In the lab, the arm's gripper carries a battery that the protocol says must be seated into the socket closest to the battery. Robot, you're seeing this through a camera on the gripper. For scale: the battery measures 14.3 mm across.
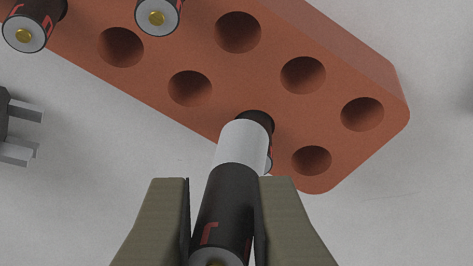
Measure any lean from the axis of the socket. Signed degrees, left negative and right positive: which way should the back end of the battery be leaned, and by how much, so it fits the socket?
+7.2°
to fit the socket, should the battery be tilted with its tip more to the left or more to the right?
left
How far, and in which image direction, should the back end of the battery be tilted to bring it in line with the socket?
7.2° to the right
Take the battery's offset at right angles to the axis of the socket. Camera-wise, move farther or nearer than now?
Nearer
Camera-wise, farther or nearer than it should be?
Farther
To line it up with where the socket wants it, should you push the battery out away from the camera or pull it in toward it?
Pull in
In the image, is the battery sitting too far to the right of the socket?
Yes
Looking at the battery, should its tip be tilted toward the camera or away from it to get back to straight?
toward
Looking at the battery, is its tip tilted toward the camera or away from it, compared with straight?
away
